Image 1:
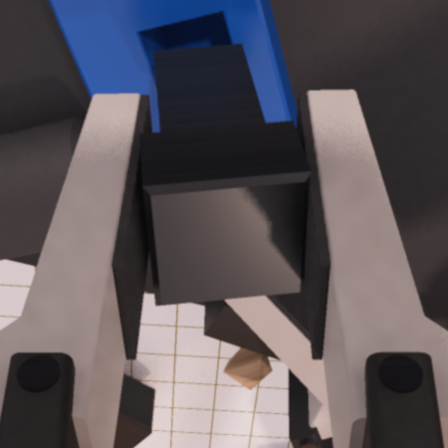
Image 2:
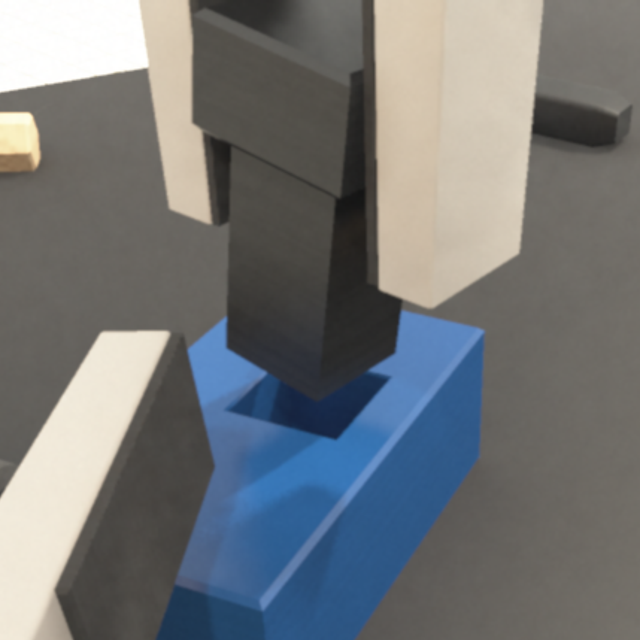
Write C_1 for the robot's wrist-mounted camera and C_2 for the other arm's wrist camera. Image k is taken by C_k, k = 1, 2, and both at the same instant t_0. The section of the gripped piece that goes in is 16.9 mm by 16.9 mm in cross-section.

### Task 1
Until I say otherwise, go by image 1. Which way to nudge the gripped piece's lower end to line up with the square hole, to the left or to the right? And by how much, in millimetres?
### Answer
Left, 1.7 mm
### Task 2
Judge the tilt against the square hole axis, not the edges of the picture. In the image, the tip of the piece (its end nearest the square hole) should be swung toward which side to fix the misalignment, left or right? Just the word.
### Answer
right
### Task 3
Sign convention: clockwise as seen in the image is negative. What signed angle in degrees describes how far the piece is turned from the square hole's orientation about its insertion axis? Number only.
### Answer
-14
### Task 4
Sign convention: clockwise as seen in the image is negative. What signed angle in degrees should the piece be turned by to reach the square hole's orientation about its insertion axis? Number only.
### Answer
14
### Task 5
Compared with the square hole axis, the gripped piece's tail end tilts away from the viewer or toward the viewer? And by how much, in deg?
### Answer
Toward, 2°
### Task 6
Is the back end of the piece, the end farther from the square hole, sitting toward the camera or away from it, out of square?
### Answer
Toward the camera
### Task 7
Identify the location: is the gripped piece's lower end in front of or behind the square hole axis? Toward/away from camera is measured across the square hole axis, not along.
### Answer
Behind
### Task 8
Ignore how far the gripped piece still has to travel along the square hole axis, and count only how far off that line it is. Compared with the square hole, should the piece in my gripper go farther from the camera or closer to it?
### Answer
It should go closer to the camera.
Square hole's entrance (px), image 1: (192, 60)
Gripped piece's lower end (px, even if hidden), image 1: (199, 82)
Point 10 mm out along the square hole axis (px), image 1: (190, 86)
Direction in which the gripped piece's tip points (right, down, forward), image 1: [-0.09, -0.59, 0.80]
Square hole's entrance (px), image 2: (310, 393)
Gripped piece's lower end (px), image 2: (311, 357)
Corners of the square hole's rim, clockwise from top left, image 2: (226, 409), (286, 352), (389, 377), (336, 438)
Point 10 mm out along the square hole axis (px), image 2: (306, 334)
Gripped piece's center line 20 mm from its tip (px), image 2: (321, 234)
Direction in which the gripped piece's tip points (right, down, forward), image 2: [-0.16, 0.77, 0.61]
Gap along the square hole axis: 7.2 mm
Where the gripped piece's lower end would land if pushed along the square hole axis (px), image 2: (313, 399)
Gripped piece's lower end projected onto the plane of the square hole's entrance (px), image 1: (200, 64)
